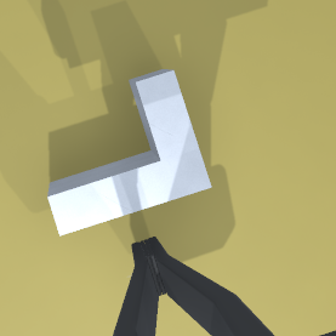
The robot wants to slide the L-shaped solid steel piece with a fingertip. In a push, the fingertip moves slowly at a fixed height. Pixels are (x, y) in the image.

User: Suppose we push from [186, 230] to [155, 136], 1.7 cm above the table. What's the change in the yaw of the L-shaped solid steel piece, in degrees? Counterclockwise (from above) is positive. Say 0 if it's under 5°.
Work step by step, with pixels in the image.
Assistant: In the image, it goes mostly up.
The center of mass is at [138, 160].
The push's line passes right of the center of mass.
Pushing up, right of the center of mass, turns it counterclockwise.
Answer: 35
